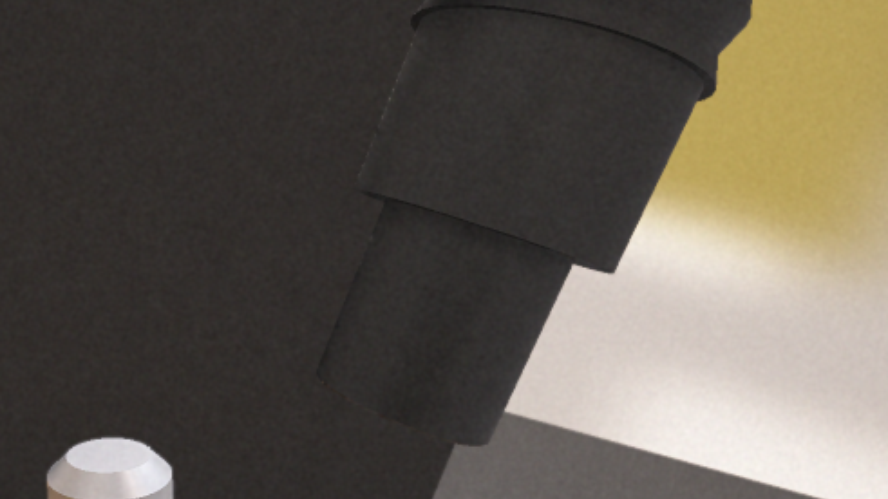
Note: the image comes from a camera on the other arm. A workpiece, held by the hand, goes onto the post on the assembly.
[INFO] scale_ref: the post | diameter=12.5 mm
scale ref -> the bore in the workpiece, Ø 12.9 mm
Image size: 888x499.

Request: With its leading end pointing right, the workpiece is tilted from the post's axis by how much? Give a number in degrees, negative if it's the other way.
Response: -20
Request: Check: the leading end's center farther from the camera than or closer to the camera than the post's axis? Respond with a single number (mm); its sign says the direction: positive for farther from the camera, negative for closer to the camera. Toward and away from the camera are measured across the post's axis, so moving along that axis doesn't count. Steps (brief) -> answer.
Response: Leading end at [399, 406], post at [108, 454]
Gap along the axis ≈ 3.8 mm
Pushed straight on, it lands at [397, 442]
Its miss has a component of 22.3 px farther from the camera
Scale that way ≈ 3.95 px/mm
Offset = 22.3 / 3.95 = 5.6 mm
Answer: 5.6
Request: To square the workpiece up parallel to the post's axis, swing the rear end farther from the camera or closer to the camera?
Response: closer
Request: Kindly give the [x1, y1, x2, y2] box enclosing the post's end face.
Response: [66, 438, 151, 472]
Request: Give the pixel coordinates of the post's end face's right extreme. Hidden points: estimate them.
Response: [151, 456]
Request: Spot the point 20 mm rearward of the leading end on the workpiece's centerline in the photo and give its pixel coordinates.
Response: [483, 212]
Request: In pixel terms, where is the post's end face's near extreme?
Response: [100, 472]
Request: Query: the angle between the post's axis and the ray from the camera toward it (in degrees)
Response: 67
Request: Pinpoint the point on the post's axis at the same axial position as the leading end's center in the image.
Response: [107, 418]
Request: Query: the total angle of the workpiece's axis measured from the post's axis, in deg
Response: 20
